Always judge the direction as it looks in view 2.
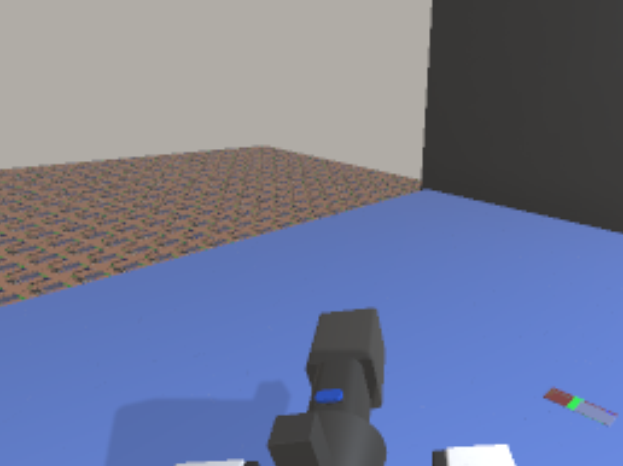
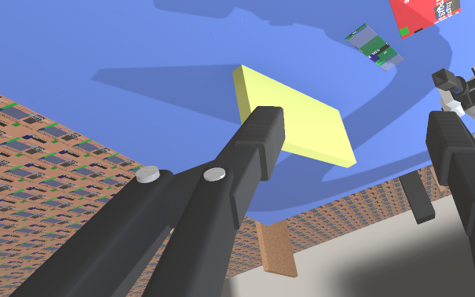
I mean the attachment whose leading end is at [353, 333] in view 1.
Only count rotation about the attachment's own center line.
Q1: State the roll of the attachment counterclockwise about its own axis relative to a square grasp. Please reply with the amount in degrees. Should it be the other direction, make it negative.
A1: -5
